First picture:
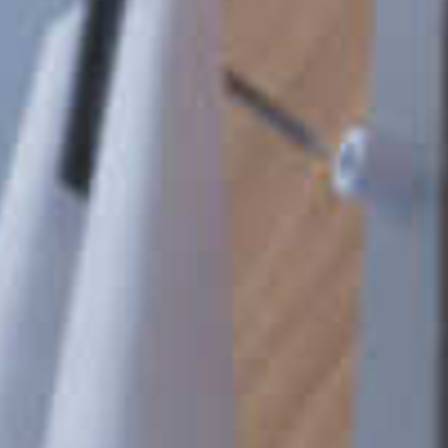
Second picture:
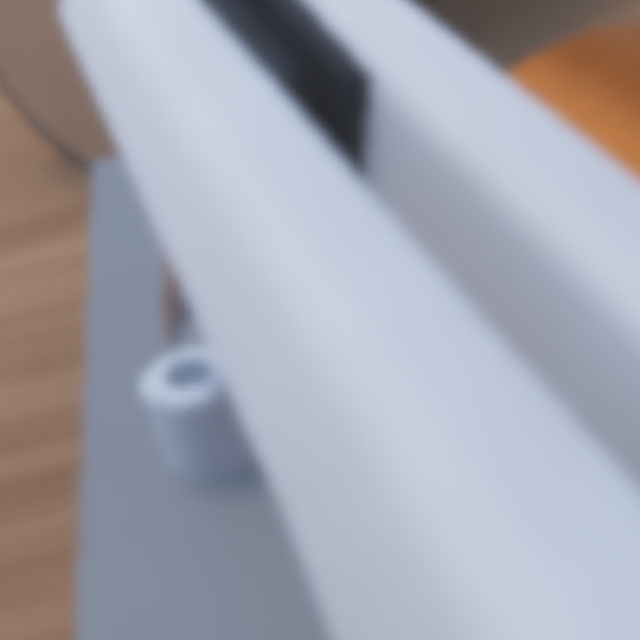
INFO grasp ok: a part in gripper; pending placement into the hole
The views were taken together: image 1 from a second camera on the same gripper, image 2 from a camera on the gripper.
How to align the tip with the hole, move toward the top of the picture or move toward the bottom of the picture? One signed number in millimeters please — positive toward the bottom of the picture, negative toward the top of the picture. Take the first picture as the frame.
-0.3

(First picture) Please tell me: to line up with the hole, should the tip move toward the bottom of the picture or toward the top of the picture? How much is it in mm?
0.3 mm up

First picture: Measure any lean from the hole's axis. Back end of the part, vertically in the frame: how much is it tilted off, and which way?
17°, up

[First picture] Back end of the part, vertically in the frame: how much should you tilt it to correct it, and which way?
17°, down

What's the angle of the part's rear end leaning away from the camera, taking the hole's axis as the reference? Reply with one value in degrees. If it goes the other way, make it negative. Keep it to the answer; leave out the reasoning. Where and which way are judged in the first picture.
-14

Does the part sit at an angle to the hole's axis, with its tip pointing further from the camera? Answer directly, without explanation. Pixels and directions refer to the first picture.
yes
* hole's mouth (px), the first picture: (347, 160)
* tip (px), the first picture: (328, 157)
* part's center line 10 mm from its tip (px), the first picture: (253, 100)
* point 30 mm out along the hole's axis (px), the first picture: (49, 67)
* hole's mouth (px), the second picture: (188, 373)
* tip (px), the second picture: (173, 352)
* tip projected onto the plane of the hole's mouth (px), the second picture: (181, 374)
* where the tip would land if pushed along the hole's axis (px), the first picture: (345, 162)
